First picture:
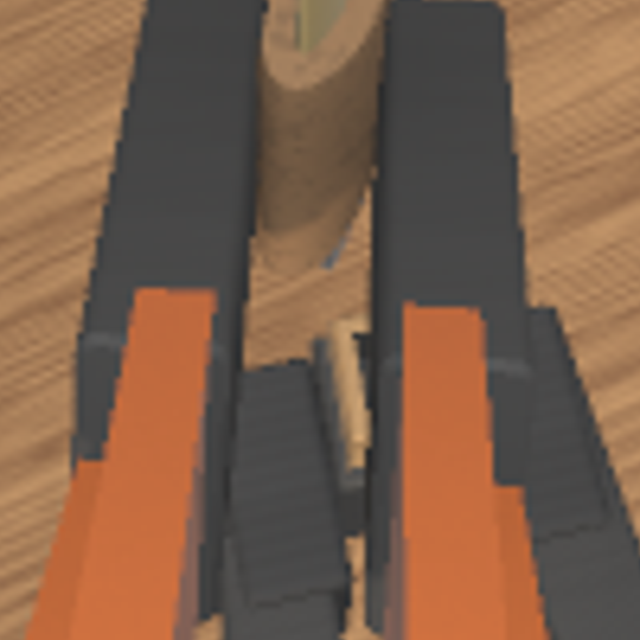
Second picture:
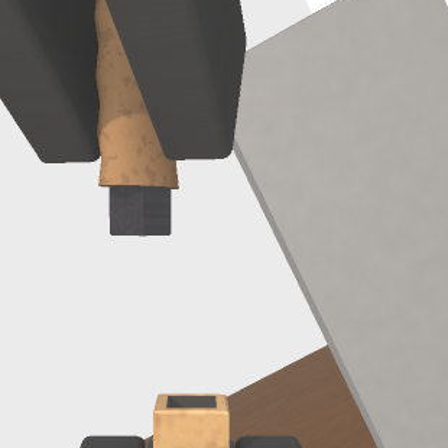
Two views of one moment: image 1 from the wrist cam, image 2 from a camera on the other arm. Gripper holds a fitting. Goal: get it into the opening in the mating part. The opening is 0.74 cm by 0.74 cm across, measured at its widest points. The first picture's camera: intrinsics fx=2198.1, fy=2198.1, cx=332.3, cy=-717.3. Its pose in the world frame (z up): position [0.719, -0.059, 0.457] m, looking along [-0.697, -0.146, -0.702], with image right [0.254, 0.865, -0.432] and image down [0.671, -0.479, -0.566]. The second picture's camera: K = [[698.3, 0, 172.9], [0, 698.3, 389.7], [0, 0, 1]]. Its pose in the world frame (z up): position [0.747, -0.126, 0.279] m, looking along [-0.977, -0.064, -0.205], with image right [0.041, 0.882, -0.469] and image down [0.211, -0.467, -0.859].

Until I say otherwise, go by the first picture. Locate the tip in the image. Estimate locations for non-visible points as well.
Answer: [313, 222]
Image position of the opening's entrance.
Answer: [399, 367]
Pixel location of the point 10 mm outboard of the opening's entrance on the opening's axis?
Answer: [404, 327]
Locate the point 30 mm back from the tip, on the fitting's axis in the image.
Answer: [322, 60]
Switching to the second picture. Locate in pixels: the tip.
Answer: [140, 235]
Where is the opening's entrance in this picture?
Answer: [191, 401]
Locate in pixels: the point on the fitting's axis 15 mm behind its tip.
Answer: [139, 128]
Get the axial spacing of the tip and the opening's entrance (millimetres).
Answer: 24.1 mm
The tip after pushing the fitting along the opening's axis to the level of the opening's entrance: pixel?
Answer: [142, 393]
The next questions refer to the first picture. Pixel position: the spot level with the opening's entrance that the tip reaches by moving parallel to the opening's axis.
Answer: [307, 328]
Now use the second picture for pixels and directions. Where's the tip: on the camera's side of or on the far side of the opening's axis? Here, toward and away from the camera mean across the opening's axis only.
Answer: Far side
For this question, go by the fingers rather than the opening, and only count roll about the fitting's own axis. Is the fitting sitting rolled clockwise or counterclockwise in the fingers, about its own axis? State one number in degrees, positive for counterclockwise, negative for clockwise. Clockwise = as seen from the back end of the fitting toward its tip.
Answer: -22
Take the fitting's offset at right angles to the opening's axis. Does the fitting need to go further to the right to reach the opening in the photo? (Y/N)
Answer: Y
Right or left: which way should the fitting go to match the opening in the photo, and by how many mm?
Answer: Right, 7.5 mm
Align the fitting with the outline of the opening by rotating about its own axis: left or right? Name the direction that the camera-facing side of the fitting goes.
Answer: Right
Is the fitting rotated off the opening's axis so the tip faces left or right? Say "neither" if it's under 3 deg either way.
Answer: neither
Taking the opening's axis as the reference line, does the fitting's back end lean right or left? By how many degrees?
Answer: 0 deg
